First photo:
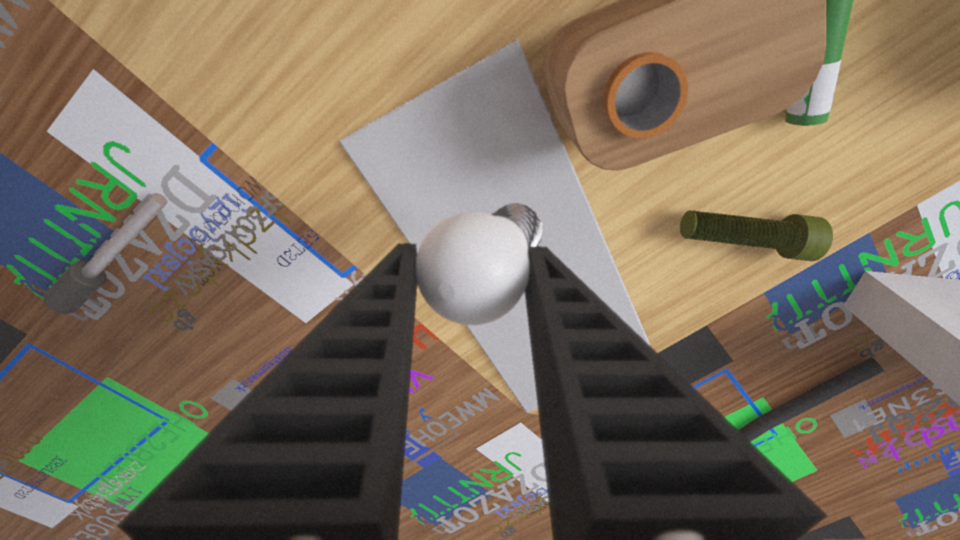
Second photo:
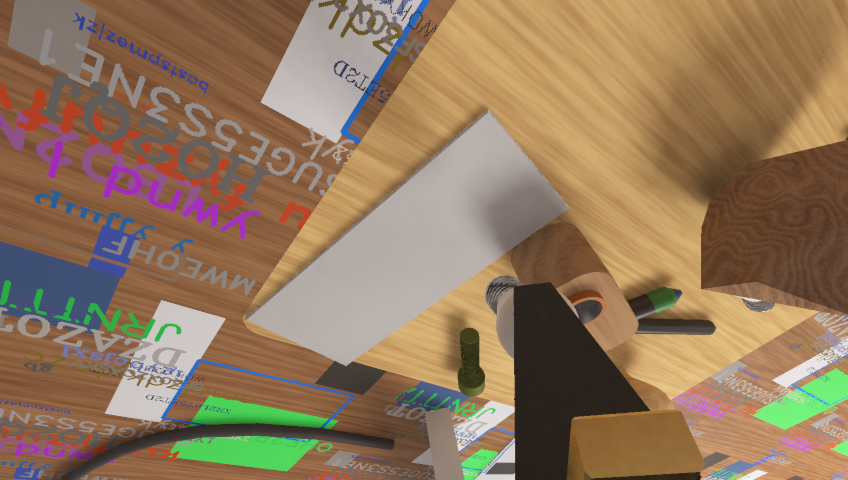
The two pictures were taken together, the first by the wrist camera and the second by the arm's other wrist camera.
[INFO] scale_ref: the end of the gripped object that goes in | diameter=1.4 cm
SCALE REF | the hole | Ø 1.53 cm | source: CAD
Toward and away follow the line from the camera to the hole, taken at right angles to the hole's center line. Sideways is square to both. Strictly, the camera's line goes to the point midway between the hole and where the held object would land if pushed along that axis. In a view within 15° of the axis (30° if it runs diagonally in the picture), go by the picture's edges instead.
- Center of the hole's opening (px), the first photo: x=647, y=98
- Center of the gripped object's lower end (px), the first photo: x=518, y=227
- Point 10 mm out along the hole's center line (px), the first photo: x=663, y=108
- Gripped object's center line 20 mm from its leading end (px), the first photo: x=488, y=253
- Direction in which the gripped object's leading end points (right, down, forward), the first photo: [0.40, -0.37, 0.84]
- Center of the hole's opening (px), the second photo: x=584, y=312
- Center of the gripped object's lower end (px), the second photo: x=502, y=293
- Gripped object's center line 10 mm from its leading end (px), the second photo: x=512, y=302
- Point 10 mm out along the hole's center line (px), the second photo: x=595, y=332
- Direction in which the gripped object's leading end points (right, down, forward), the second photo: [-0.16, -0.21, 0.96]
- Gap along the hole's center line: 3 mm
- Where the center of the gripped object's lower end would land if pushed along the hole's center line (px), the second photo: x=500, y=286
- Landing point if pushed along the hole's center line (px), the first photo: x=516, y=222
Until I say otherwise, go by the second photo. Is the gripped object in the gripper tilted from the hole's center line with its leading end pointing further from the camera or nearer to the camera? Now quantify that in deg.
24 degrees further
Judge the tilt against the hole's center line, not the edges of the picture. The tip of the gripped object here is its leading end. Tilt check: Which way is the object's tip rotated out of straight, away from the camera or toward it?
The tip is rotated 24° away from the camera.
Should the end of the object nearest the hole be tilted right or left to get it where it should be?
right
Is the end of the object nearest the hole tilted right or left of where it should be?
left
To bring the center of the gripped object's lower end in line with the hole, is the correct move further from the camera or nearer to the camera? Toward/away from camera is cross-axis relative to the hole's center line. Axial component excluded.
Further
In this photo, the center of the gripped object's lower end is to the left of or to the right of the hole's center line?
Left
